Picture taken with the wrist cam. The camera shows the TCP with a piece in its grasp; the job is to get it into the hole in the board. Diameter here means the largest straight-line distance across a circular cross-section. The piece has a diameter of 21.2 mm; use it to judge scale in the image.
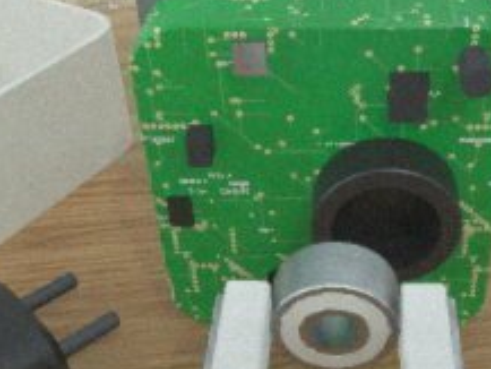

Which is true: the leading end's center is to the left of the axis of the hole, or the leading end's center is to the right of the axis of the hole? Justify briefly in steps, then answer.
Leading end at (335,288), hole at (386,230)
Gap along the axis ≈ 24.1 mm
Pushed straight in, it lands at (338,200)
Its miss has a component of 47.8 px to the left
Scale that way ≈ 5.1 px/mm
Offset = 47.8 / 5.1 = 9.4 mm
=> Left
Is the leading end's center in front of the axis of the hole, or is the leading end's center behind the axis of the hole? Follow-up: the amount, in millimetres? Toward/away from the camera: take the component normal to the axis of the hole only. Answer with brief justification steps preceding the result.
Leading end at (335,288), hole at (386,230)
Gap along the axis ≈ 24.1 mm
Pushed straight in, it lands at (338,200)
Its miss has a component of 30.3 px toward the viewer
Scale that way ≈ 3.92 px/mm
Offset = 30.3 / 3.92 = 7.7 mm
=> 7.7 mm in front
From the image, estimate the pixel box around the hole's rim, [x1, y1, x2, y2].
[332, 187, 441, 270]
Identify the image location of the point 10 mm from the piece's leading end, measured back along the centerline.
(334,332)
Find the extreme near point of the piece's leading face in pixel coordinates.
(334,242)
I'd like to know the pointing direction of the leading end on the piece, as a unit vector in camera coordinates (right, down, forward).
[0.05, -0.63, 0.77]
